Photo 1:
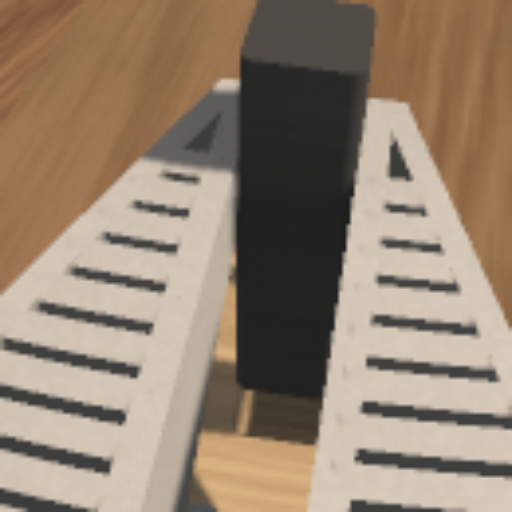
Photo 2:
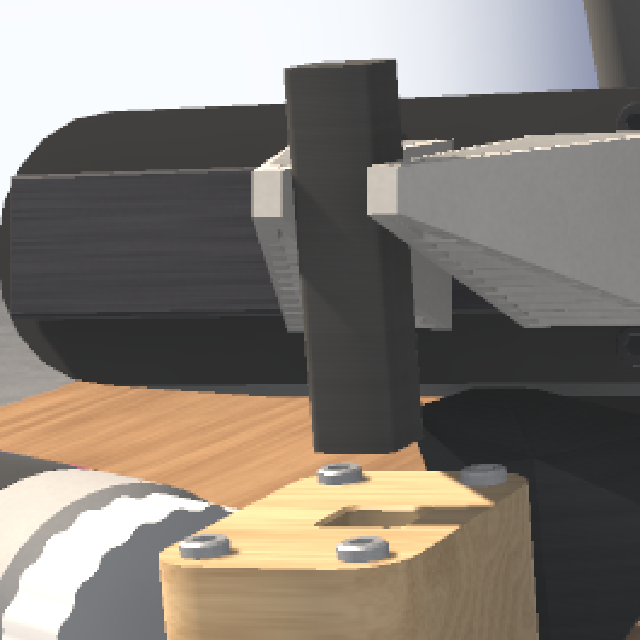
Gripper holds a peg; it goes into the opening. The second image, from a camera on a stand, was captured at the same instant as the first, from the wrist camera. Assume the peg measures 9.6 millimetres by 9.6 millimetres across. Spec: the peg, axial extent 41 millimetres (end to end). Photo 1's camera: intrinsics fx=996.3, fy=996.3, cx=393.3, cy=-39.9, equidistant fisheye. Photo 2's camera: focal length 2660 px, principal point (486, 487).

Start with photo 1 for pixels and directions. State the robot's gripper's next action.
It's lined up and straight, so slide it straight in.
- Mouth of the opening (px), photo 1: (287, 401)
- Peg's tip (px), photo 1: (289, 358)
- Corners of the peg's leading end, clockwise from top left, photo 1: (251, 317), (341, 329), (331, 401), (235, 388)
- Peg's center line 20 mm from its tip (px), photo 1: (297, 223)
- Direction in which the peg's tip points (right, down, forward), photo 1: [-0.10, 0.87, 0.49]
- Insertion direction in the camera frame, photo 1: [-0.11, 0.87, 0.49]
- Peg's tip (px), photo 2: (368, 444)
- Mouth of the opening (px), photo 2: (374, 516)
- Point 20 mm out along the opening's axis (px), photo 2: (360, 334)
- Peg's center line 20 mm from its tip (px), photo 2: (355, 260)
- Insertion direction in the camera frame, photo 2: [0.07, 0.98, 0.20]
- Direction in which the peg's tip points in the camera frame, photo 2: [0.06, 0.98, 0.21]
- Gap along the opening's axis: 8.0 mm
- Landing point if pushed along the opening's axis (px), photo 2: (374, 516)
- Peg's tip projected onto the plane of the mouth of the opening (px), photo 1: (287, 401)
